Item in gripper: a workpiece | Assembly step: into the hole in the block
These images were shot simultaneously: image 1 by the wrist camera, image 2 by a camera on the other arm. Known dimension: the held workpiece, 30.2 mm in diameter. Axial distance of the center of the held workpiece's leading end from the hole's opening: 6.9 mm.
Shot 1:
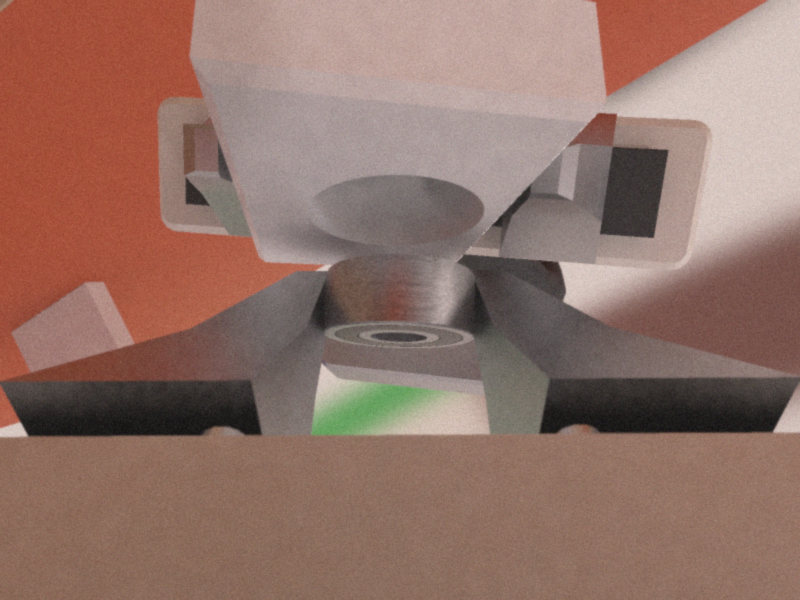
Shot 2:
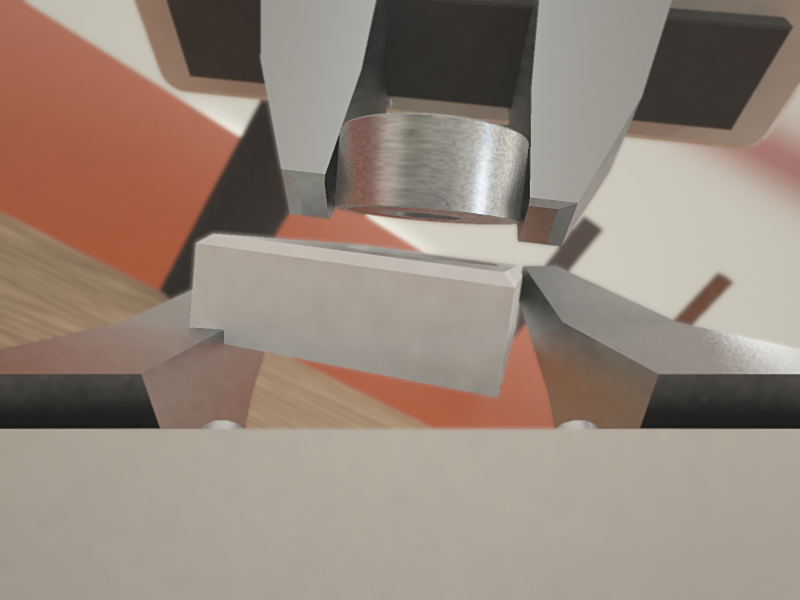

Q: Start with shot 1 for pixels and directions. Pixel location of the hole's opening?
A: (396, 216)

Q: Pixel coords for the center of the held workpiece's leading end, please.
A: (400, 278)

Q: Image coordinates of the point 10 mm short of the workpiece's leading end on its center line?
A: (399, 325)

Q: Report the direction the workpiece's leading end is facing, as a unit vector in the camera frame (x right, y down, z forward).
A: [0.03, -0.97, 0.24]

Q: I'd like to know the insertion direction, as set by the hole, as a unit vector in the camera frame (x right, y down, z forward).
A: [-0.01, -0.97, 0.23]

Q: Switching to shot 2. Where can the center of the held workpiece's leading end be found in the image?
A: (426, 216)

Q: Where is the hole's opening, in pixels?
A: (421, 255)

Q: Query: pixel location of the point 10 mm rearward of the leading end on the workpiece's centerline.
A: (432, 154)

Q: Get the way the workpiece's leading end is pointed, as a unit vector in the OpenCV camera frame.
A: [-0.09, 0.99, 0.10]

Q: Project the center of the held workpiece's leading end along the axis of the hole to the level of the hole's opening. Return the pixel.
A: (421, 257)

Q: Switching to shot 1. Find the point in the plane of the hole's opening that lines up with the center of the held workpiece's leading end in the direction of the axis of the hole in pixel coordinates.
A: (400, 246)

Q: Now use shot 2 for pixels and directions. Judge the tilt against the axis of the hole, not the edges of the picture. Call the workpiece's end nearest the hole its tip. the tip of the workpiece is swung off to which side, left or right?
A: right

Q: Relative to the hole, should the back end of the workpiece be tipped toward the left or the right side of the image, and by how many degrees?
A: Toward the right side, 2.1 degrees

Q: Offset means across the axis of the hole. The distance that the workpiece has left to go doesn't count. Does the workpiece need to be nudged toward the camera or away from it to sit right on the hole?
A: Away from it

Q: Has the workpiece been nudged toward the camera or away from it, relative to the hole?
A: Toward it

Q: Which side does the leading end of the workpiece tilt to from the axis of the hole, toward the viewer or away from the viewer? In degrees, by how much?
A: toward, 0.9 degrees

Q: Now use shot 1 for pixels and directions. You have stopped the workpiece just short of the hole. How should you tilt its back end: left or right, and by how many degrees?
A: Right, 2.1°

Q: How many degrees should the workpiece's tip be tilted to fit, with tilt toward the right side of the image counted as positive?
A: -2.1°
